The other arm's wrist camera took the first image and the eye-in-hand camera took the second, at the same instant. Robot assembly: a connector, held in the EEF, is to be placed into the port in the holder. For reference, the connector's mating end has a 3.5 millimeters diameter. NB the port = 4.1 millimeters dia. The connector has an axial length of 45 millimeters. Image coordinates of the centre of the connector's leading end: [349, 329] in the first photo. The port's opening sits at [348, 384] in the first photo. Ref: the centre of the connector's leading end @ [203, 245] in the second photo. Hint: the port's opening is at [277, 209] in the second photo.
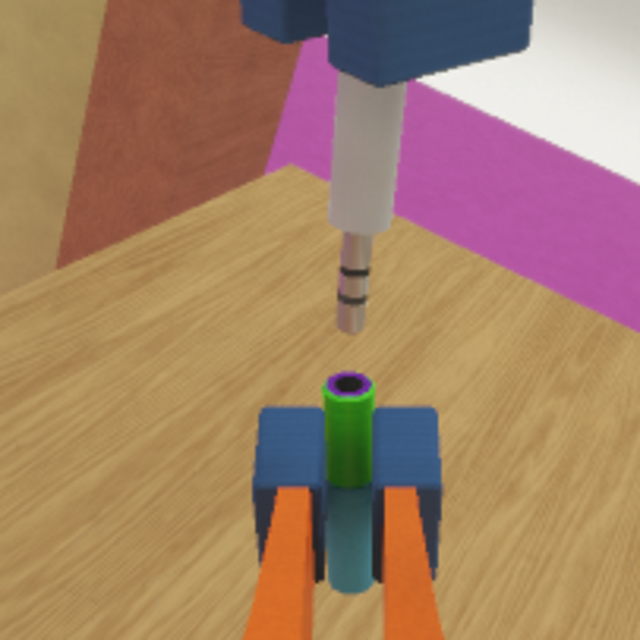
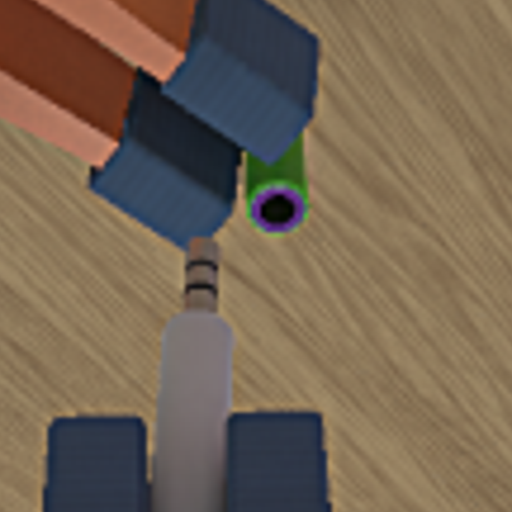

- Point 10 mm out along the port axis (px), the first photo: [347, 319]
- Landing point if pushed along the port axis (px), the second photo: [201, 168]
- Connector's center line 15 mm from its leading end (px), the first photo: [360, 211]
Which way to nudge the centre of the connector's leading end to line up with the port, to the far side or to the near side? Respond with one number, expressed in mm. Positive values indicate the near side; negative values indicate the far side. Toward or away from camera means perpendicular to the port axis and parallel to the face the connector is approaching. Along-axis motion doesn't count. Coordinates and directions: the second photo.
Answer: -6.0
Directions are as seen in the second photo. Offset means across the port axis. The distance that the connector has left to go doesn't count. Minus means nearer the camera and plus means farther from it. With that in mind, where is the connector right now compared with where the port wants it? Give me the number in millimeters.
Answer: -6.0 mm
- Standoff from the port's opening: 14.6 mm
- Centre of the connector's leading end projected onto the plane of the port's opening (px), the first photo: [350, 428]
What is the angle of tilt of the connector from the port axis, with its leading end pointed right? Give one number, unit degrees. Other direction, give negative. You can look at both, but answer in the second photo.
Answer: 3
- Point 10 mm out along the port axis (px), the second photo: [281, 262]
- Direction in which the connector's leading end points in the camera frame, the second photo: [0.04, -0.76, 0.64]
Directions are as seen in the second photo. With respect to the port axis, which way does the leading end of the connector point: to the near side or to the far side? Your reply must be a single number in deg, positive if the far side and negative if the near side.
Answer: -4
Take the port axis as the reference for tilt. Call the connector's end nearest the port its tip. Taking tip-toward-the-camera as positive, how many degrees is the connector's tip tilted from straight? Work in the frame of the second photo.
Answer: 4 degrees
